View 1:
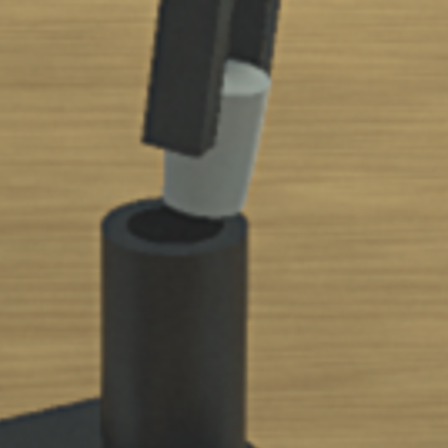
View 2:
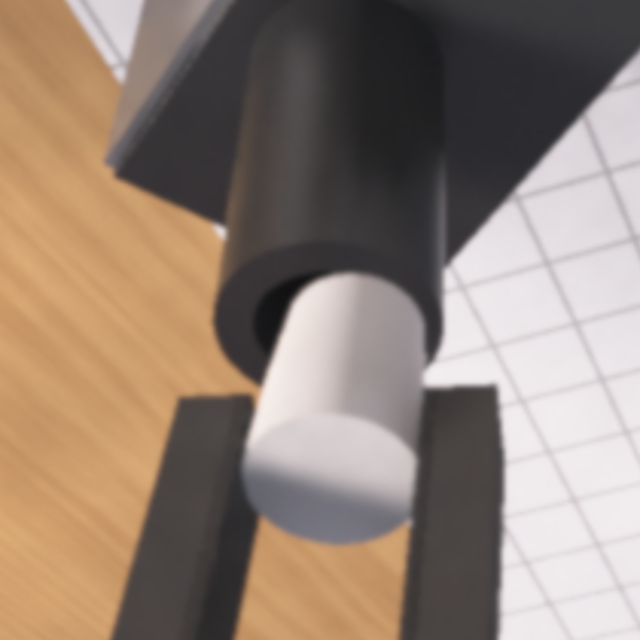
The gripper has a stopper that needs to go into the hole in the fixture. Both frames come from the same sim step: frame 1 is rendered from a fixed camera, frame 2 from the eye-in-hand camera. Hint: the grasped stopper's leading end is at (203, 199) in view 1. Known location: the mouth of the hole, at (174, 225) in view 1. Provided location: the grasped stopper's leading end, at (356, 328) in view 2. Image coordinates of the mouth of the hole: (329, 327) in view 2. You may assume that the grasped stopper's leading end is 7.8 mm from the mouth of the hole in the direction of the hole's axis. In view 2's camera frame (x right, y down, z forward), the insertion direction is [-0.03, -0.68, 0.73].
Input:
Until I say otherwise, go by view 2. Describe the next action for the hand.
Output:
Swing the stopper's rear end 3.7 deg to the right and 5.5 deg away from the viewer, pivoting on its leading end. Shift the stopper 3.0 mm to the left and 8.0 mm away from the viewer. Then slide it straight in.

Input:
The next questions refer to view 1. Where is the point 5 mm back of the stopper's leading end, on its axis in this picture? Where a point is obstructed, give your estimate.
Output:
(207, 173)

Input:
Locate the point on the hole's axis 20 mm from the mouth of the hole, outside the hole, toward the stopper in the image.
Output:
(175, 120)

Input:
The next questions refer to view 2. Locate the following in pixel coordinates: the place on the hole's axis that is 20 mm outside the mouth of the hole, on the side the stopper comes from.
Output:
(319, 461)

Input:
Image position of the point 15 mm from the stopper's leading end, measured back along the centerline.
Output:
(341, 422)

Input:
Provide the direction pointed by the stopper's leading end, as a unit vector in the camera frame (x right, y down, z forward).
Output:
[0.02, -0.60, 0.80]

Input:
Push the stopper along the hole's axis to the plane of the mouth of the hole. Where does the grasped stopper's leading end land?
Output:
(359, 278)

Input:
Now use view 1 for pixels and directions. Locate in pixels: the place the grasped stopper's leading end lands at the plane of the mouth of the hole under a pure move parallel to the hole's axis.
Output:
(203, 240)

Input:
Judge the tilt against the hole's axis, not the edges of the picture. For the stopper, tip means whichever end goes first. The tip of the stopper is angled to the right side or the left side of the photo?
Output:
It is angled to the left side.

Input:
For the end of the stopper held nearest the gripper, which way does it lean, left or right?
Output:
right
